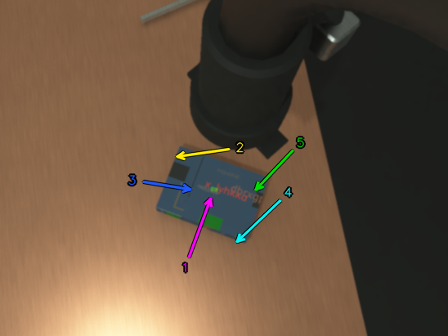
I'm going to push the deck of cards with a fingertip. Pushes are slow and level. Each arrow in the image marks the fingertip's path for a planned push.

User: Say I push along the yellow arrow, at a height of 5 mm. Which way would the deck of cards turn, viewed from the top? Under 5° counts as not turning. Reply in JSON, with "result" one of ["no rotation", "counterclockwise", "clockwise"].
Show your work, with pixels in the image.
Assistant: The push goes from [228, 149] to [177, 156].
In the image, it goes mostly left.
The center of mass is at [212, 194].
The push's line passes above the center of mass.
Pushing left, above the center of mass, turns it counterclockwise.
Answer: {"result": "counterclockwise"}
